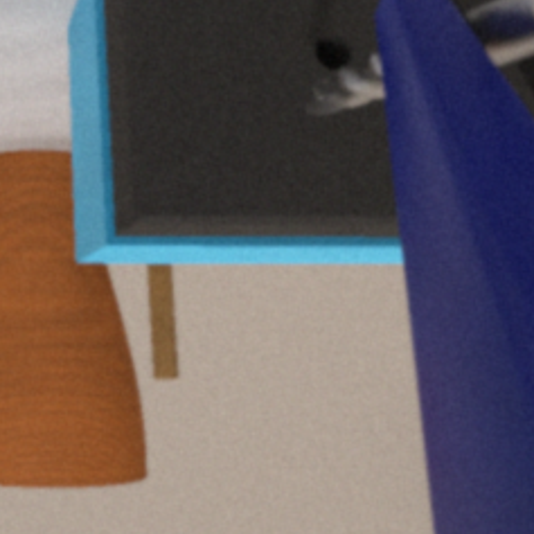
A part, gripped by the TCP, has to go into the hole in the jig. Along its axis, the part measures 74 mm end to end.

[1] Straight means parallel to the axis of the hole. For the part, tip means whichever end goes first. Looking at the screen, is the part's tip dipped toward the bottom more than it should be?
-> No

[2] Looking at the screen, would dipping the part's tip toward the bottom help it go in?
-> Yes

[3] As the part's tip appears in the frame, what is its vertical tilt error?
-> Tip tilted up

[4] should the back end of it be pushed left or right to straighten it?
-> right

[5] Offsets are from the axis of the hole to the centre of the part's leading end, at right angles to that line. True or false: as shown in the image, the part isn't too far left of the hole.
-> False

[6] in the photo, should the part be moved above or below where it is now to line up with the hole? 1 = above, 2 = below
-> 1
